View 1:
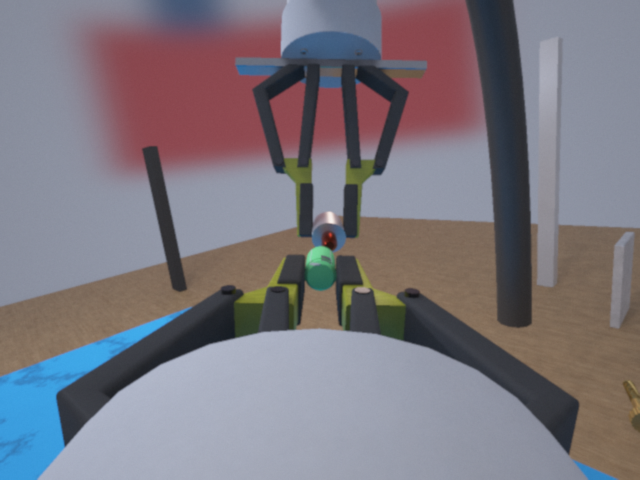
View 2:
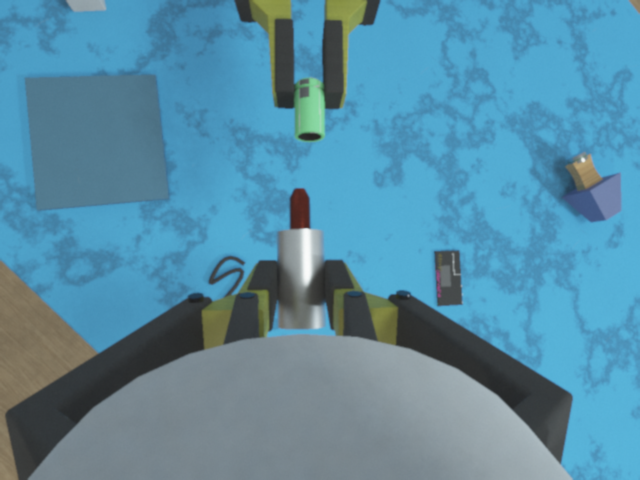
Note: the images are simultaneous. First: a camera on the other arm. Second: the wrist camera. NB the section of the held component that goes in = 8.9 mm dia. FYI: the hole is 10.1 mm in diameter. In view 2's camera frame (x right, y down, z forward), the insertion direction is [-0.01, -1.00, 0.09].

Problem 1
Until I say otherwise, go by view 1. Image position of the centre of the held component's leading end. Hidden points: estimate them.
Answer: (329, 245)
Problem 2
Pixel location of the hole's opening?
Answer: (320, 260)
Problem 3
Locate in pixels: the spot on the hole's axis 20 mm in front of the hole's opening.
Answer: (320, 249)
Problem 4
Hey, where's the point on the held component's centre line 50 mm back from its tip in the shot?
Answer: (327, 227)
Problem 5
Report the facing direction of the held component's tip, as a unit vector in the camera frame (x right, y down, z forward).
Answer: [0.01, 0.24, -0.97]
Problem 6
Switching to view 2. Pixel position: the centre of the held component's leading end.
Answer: (299, 189)
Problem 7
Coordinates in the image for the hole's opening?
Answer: (309, 136)
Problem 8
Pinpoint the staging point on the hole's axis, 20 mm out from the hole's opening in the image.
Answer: (310, 181)
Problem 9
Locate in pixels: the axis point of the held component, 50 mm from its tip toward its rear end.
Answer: (301, 307)
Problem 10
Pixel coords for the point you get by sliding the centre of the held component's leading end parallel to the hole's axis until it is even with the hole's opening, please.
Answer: (299, 135)
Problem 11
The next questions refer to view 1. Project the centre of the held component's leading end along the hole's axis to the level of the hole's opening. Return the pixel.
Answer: (330, 258)
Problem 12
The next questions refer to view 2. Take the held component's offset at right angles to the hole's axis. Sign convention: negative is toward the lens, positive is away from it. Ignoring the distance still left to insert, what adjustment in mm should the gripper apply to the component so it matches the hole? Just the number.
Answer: 1.0
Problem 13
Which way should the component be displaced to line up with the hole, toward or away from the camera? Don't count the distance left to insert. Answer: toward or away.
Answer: away
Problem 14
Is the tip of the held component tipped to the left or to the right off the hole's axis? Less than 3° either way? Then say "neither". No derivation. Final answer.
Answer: neither
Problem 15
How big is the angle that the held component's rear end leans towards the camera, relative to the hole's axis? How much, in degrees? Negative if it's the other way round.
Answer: 0
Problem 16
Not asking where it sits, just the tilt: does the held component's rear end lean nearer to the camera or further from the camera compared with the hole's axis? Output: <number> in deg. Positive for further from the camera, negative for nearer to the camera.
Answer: 0
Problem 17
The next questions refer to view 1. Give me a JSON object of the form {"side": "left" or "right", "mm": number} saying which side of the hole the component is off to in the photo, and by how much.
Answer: {"side": "right", "mm": 4.7}
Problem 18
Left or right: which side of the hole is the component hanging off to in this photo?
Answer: right
